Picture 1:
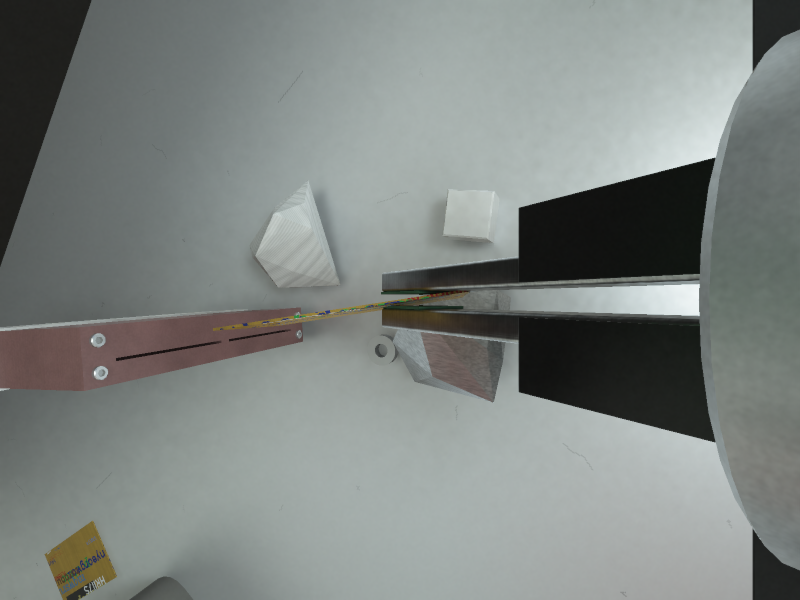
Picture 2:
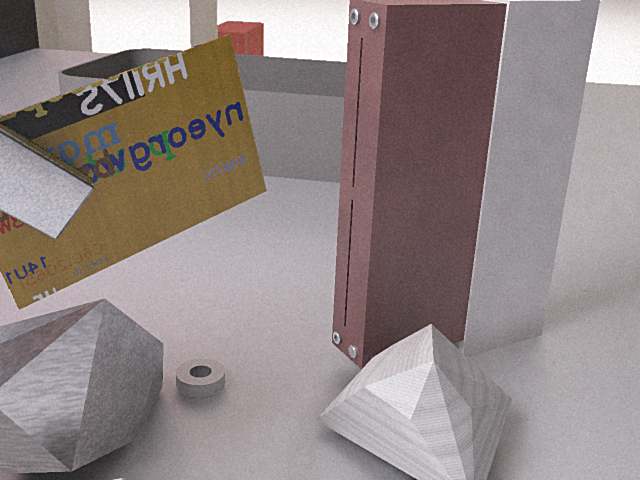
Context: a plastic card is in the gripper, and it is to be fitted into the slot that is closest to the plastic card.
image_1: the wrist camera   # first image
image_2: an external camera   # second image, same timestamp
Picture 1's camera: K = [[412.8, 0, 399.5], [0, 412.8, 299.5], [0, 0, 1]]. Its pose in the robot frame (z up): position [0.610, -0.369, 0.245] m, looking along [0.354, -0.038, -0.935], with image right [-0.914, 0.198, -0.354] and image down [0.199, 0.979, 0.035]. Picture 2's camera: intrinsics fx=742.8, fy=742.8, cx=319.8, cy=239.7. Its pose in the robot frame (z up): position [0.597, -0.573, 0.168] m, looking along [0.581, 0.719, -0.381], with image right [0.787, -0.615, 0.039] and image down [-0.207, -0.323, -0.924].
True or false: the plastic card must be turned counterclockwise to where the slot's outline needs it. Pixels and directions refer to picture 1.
True
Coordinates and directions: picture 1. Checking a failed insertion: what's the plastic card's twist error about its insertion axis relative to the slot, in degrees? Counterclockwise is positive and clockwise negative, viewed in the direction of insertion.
-2°
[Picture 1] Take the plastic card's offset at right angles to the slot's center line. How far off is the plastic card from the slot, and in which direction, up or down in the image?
8.5 mm up
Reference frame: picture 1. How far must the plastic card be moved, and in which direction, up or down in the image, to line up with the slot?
8.5 mm down
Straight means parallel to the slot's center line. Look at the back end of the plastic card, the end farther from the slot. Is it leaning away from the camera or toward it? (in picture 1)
Away
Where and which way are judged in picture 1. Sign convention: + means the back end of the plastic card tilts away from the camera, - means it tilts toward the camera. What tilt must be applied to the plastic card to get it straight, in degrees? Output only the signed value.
-15
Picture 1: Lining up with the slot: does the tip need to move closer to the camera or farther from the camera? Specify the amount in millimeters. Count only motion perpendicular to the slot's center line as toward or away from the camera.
6.1 mm farther
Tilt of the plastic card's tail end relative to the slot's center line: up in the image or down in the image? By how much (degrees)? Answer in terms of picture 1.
6 degrees up
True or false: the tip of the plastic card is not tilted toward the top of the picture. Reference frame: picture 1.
True
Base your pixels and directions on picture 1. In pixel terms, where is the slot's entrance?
(176, 349)
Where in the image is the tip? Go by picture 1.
(250, 326)
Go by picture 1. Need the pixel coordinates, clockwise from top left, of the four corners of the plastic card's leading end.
(214, 328), (275, 324), (276, 326), (215, 330)
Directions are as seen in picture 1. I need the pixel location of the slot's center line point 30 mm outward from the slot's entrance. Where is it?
(228, 348)
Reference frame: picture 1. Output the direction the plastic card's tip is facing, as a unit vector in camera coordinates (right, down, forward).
[-0.98, 0.15, 0.10]
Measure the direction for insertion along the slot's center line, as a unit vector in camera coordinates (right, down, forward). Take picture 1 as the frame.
[-0.93, 0.06, 0.36]
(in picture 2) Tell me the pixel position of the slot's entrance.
(357, 115)
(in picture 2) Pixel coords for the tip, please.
(249, 116)
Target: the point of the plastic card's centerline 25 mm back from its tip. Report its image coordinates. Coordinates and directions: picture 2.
(180, 146)
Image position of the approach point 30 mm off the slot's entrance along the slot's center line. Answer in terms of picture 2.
(283, 122)
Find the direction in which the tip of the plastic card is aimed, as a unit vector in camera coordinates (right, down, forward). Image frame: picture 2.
[0.80, -0.43, 0.42]
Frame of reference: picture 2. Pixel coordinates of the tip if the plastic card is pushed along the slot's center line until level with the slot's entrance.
(372, 106)
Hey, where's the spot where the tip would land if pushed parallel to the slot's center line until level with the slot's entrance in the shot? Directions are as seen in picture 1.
(164, 330)
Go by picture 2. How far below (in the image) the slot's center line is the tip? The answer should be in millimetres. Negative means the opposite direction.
-2.7
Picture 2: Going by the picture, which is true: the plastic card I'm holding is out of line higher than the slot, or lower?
higher
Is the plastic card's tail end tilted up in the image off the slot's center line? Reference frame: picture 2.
No
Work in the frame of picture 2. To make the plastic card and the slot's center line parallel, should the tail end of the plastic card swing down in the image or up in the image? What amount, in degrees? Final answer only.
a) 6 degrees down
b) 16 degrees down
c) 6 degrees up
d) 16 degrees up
d
